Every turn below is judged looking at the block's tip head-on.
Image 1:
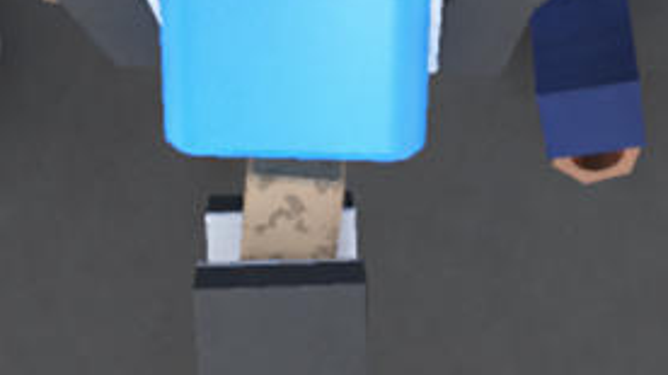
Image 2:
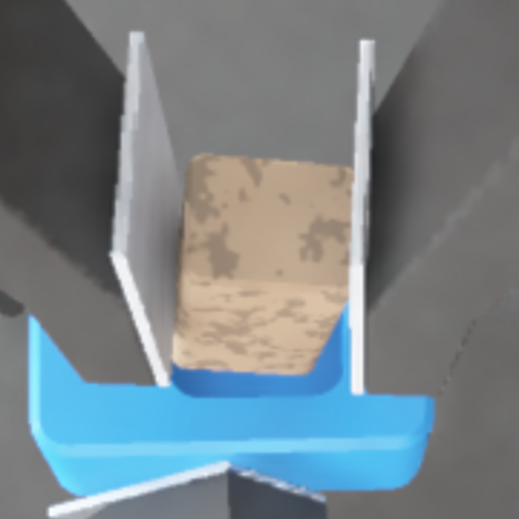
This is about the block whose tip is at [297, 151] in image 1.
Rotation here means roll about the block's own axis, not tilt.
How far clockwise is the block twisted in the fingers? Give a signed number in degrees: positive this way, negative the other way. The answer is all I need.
+1
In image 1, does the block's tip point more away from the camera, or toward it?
toward
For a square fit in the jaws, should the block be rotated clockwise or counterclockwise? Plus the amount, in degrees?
1° counterclockwise
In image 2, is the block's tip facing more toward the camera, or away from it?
away
